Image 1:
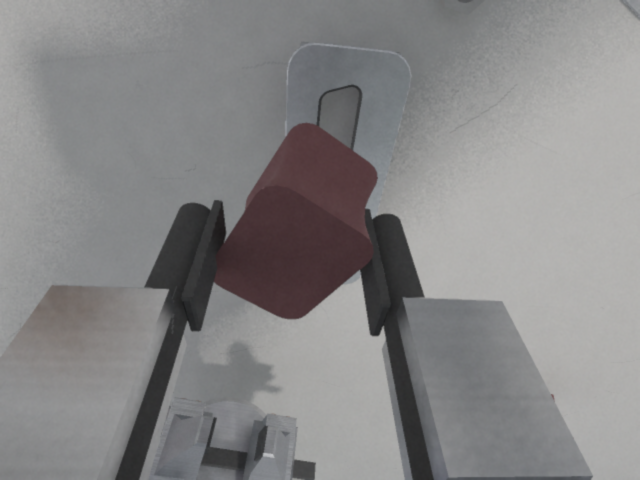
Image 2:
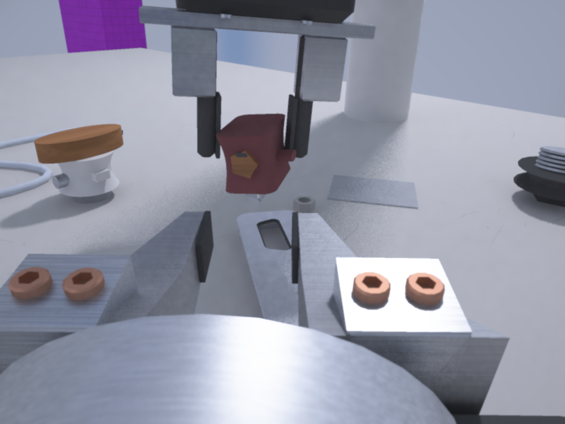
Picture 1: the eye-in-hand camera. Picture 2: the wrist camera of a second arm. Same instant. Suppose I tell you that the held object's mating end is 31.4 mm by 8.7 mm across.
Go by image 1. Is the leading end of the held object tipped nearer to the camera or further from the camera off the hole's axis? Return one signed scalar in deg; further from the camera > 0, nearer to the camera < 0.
1
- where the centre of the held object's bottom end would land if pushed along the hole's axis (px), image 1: (316, 139)
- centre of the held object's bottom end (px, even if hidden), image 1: (313, 176)
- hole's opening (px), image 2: (272, 234)
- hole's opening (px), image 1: (335, 137)
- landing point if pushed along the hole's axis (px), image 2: (261, 236)
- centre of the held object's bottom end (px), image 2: (261, 194)
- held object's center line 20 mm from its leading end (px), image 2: (256, 159)
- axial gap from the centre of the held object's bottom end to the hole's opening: 25 mm
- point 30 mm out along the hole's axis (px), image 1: (335, 183)
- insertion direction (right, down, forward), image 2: [-0.02, 0.90, 0.44]
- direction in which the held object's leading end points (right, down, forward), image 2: [0.10, 0.88, 0.46]

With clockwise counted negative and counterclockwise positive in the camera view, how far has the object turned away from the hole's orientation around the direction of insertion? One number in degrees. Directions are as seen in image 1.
-28°
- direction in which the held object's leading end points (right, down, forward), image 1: [0.16, -0.65, 0.74]

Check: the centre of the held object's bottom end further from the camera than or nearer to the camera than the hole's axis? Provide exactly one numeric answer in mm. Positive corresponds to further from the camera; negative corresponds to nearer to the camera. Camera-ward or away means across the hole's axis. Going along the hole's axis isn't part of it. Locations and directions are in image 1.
1

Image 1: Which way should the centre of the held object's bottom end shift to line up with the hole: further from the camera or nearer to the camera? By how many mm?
1 mm nearer
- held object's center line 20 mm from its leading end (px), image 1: (300, 215)
